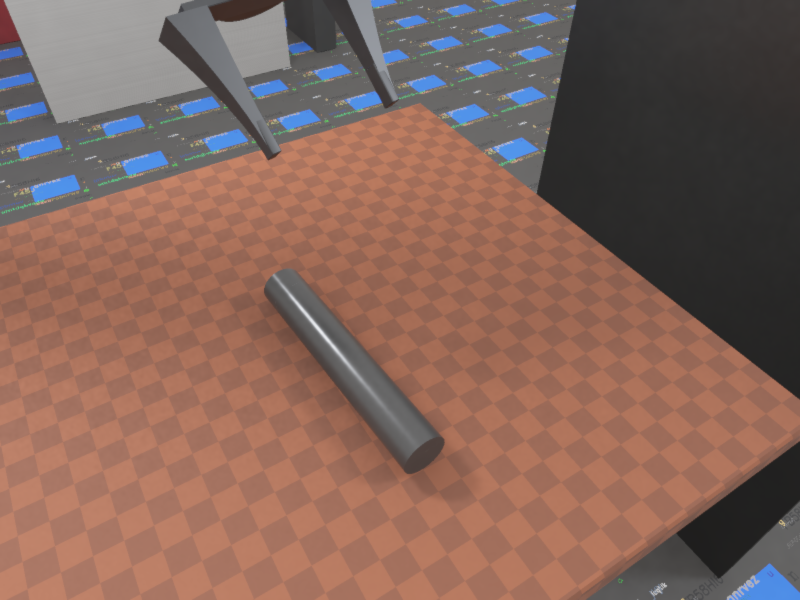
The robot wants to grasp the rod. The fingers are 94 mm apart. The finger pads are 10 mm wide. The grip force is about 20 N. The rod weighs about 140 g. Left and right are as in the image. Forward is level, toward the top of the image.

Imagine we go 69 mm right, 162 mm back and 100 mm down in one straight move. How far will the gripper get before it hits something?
All the way
